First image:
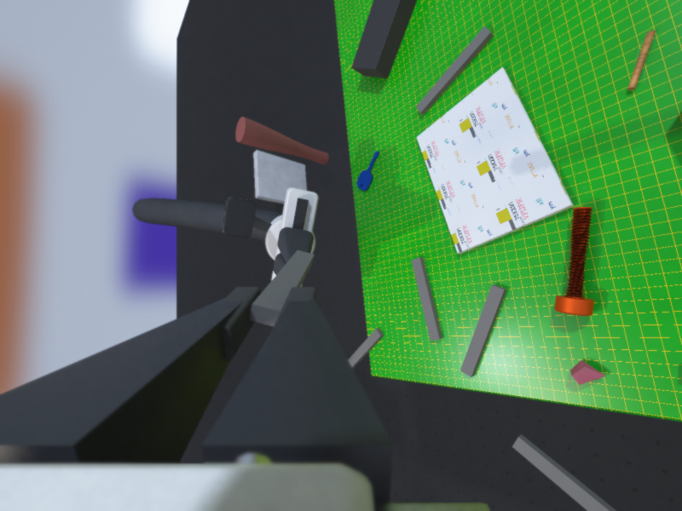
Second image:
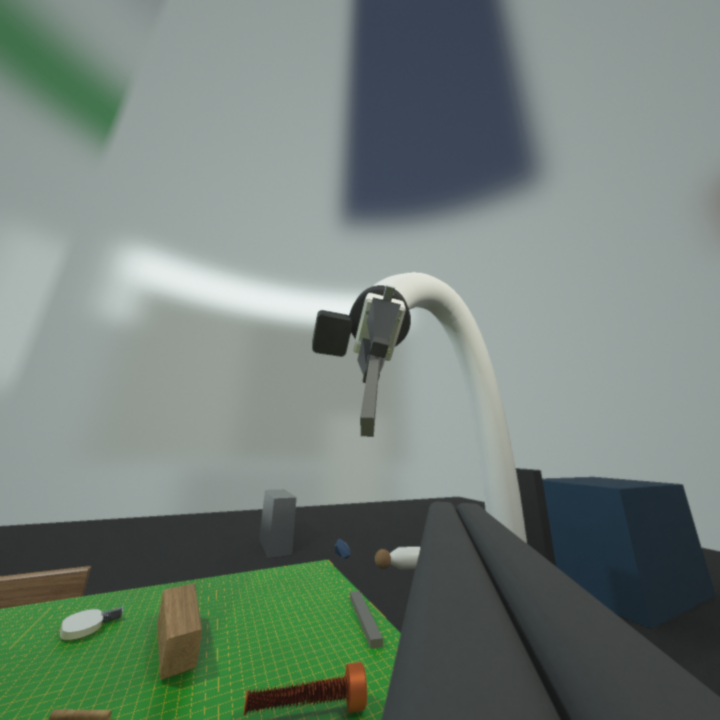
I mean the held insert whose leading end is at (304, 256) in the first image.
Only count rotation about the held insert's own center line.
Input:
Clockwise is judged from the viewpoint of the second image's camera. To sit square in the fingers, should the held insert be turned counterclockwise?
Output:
no
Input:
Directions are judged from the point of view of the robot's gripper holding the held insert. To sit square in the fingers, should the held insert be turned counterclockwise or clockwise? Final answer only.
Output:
counterclockwise
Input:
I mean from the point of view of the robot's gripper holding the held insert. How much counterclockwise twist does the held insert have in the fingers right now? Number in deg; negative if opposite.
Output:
-14
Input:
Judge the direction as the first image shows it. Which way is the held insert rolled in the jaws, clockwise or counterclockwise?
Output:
clockwise
